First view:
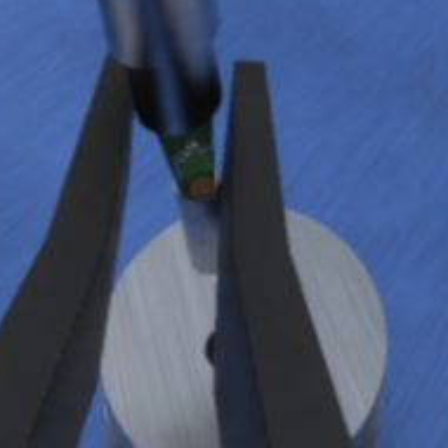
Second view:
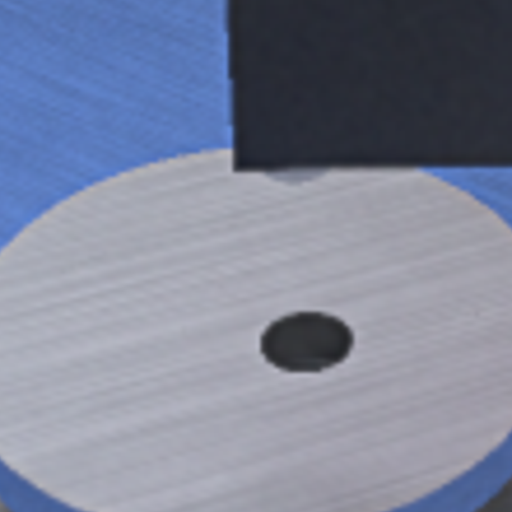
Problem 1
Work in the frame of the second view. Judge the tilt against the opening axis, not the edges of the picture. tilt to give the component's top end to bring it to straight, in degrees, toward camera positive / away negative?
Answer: -8°
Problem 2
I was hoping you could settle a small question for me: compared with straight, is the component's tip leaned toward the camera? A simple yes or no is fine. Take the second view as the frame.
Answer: No
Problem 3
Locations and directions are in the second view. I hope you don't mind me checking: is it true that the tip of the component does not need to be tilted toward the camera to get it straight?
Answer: No
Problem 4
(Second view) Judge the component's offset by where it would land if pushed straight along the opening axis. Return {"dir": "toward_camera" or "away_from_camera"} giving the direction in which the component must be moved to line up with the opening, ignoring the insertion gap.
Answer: {"dir": "away_from_camera"}
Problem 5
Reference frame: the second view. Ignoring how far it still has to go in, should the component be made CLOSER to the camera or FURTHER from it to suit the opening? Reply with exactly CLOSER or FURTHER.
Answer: FURTHER
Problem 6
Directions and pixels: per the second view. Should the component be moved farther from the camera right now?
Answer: Yes
